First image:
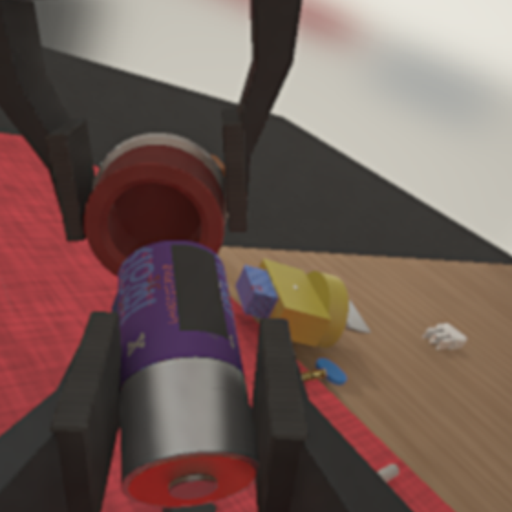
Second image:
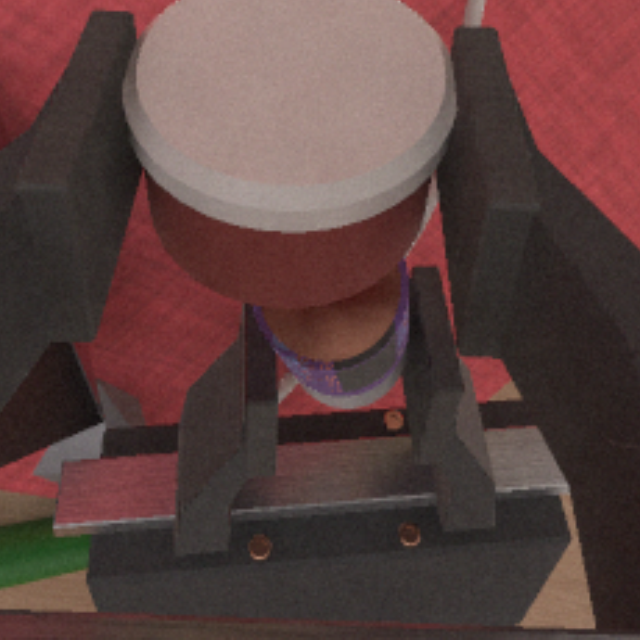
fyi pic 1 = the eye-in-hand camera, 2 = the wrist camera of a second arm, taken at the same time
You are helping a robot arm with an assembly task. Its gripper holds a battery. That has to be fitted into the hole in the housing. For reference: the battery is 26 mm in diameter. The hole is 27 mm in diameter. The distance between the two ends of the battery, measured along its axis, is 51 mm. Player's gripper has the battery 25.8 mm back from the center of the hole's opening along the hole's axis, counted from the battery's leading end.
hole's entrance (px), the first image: [154, 230]
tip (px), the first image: [171, 277]
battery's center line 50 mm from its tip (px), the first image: [192, 483]
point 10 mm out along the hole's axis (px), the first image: [150, 247]
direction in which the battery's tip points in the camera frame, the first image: [-0.13, -0.75, 0.65]
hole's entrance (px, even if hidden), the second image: [288, 182]
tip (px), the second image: [329, 283]
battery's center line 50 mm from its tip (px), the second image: [347, 340]
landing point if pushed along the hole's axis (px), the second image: [338, 182]
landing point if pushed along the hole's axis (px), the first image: [179, 230]
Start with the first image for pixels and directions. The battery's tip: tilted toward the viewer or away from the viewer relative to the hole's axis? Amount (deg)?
toward, 16.4 degrees
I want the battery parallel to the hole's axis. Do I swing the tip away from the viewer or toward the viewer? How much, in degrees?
away, 16.4 degrees
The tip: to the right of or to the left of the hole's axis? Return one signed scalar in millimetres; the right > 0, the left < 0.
6.9
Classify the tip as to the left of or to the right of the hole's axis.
right
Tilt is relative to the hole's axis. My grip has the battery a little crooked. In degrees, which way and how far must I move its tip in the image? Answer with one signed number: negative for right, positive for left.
-11.7°
